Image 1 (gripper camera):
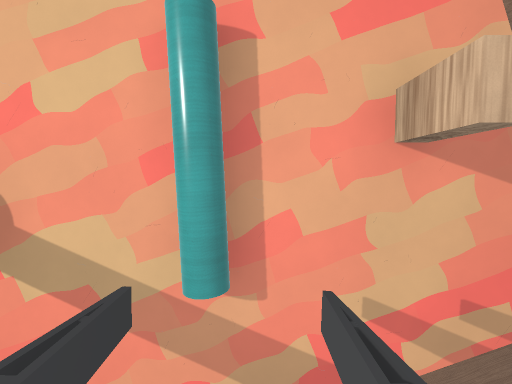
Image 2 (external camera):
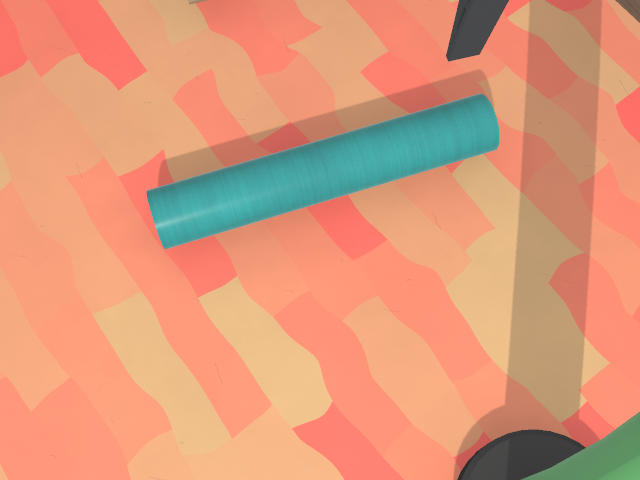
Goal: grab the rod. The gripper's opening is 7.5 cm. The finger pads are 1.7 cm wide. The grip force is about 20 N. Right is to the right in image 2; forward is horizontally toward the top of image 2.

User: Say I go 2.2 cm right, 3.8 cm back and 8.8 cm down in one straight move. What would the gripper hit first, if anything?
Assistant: Nothing
